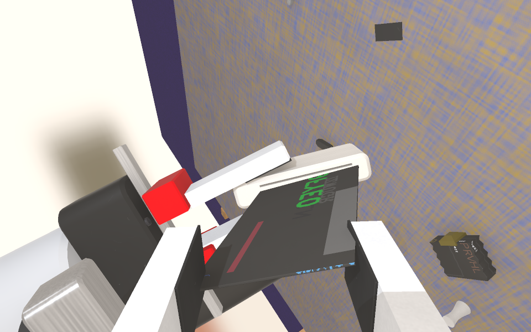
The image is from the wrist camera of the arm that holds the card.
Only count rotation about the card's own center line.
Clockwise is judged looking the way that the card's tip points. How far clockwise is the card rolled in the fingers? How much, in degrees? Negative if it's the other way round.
-18.8
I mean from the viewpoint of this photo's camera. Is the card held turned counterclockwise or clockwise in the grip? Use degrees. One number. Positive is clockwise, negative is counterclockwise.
-18.8
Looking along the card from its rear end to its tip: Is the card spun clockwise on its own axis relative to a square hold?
no
